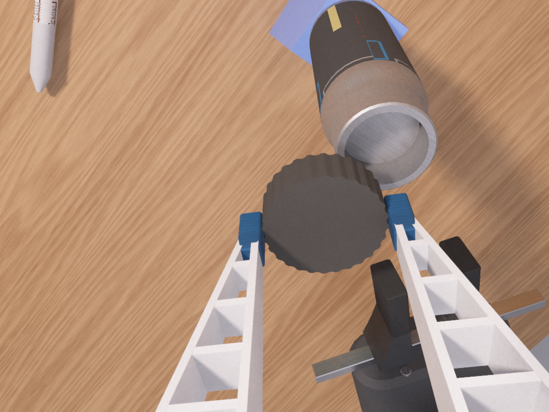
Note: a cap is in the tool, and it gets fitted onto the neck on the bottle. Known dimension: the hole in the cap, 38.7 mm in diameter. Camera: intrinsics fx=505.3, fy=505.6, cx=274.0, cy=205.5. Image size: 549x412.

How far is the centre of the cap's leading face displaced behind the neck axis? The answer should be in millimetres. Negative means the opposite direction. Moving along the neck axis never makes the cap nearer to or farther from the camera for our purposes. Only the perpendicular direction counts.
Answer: 9

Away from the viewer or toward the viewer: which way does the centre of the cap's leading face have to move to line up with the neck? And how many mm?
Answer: Toward, 9 mm

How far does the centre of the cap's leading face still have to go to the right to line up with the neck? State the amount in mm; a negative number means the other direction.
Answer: 27

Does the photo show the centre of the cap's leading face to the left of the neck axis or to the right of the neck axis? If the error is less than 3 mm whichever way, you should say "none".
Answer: Left
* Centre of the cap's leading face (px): [322, 204]
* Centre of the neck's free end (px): [386, 150]
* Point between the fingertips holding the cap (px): [323, 212]
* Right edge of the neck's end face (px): [436, 138]
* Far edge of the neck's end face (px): [392, 188]
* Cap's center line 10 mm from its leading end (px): [324, 221]
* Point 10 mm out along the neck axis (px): [391, 164]
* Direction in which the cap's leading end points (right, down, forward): [0.00, -0.61, 0.80]
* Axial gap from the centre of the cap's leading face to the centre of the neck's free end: 12 mm
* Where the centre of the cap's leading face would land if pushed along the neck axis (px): [319, 185]
